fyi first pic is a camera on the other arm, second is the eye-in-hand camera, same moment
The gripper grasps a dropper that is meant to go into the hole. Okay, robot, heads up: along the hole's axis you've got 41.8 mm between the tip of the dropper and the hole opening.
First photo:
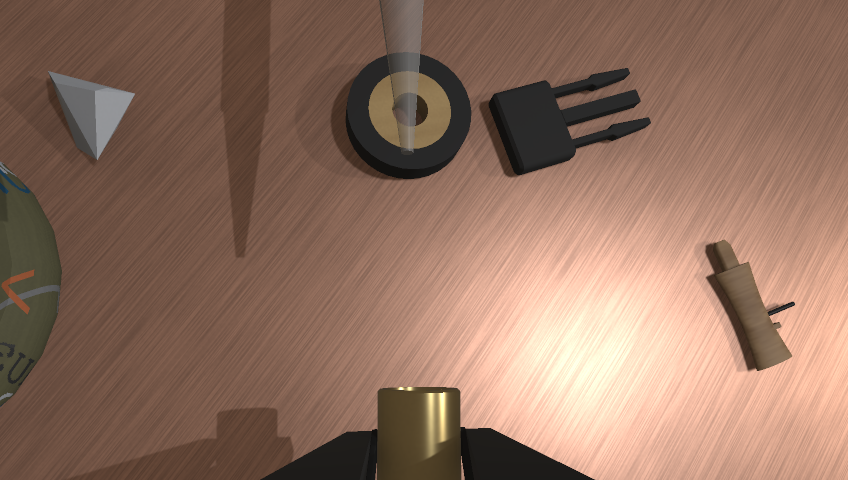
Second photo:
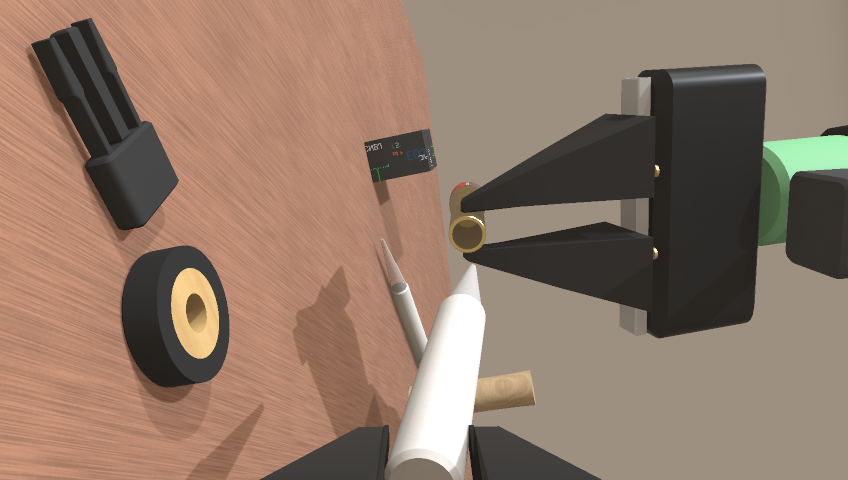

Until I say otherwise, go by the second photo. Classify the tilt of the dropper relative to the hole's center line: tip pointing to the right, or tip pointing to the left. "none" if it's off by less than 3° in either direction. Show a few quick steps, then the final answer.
Tip at [472, 267]
50 mm back along its center line: [459, 326]
If it were straight, that would be at [473, 319]
The difference has a component of 14.8 px to the left
At about 4.08 px/mm, that's 14.8 / 4.08 = 3.6 mm
Its tail end leans asin(3.6 / 50) = 4° that way, so its tip points to the right
Answer: right

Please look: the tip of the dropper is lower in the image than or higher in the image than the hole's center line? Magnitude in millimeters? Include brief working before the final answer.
Tip at [472, 267], hole at [467, 234]
Gap along the axis ≈ 41.8 mm
Pushed straight in, it lands at [471, 239]
Its miss has a component of 4.7 px toward the bottom of the picture
Scale that way ≈ 2.6 px/mm
Offset = 4.7 / 2.6 = 1.8 mm
Answer: lower, 1.8 mm

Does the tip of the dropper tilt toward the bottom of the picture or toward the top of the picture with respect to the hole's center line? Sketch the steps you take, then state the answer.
Tip at [472, 267]
50 mm back along its center line: [459, 326]
If it were straight, that would be at [473, 319]
The difference has a component of 7.9 px toward the bottom of the picture
At about 3.87 px/mm, that's 7.9 / 3.87 = 2.0 mm
Its tail end leans asin(2.0 / 50) = 2° that way, so its tip points toward the top of the picture
Answer: up
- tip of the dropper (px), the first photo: [407, 152]
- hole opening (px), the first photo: [418, 388]
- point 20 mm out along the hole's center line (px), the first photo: [418, 273]
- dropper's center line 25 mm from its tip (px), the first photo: [402, 29]
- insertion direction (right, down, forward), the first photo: [0.01, 0.99, -0.17]
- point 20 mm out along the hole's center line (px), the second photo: [467, 246]
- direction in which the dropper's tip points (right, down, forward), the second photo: [0.14, -0.25, 0.96]
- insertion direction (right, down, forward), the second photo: [0.06, -0.21, 0.98]
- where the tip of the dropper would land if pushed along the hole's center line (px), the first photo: [407, 389]

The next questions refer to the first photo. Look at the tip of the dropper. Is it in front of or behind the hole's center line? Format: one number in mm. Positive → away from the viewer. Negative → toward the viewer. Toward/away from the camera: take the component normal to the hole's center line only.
-1.6

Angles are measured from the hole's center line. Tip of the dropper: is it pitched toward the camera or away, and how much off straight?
Toward, 4°

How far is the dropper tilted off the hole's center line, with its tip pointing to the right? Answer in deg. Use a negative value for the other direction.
2

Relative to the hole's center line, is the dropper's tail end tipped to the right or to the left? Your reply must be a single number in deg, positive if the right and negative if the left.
-2
